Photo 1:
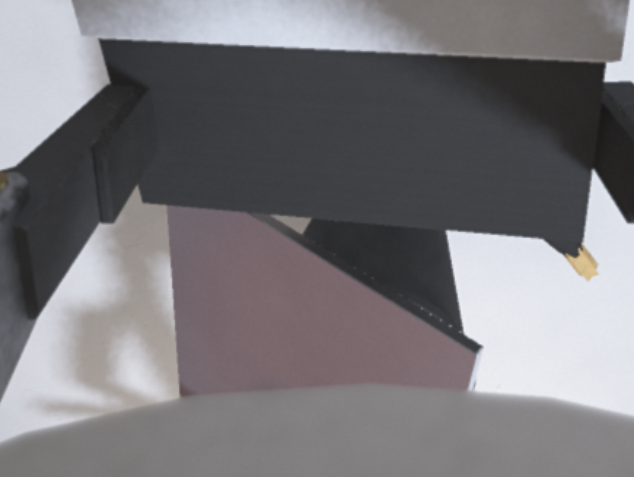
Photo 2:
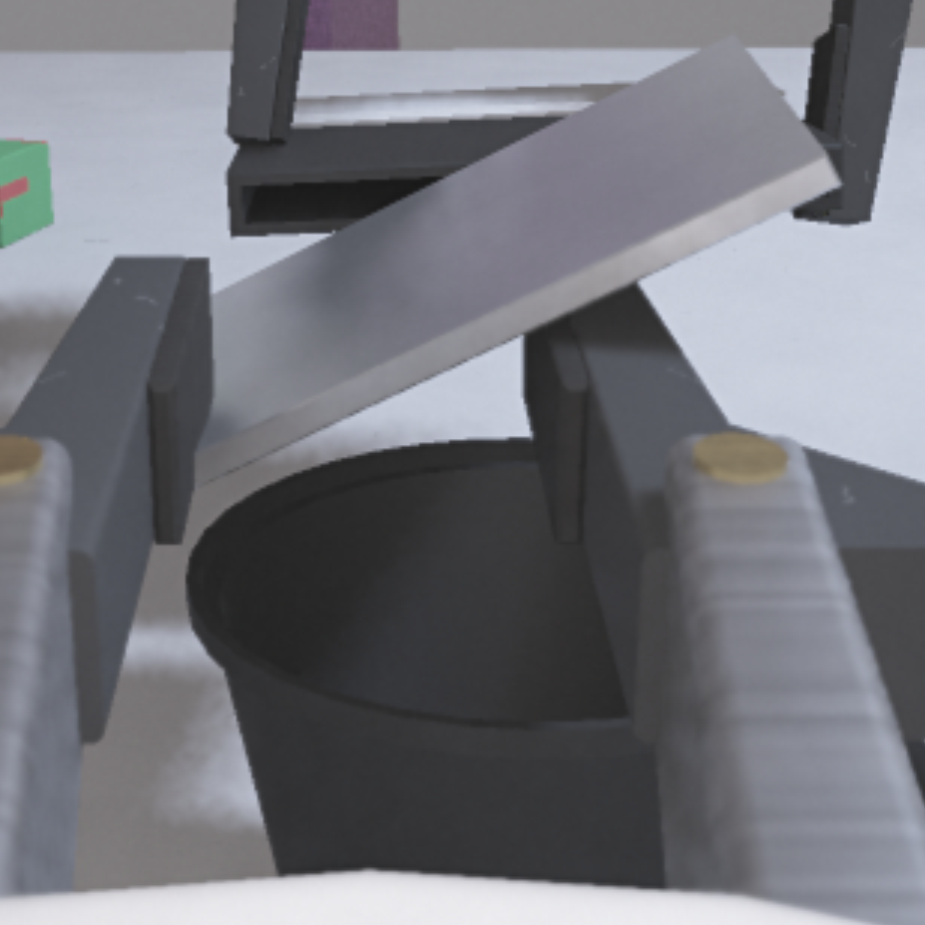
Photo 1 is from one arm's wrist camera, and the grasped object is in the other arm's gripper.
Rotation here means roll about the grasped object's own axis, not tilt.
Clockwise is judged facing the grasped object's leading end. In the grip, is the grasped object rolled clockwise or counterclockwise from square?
clockwise
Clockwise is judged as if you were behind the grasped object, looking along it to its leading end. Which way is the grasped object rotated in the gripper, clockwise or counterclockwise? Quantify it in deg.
28° counterclockwise
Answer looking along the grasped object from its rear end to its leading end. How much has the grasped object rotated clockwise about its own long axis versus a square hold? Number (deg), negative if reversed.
-28
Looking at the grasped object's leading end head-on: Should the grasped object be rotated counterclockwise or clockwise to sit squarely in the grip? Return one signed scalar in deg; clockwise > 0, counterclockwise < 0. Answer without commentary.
-28
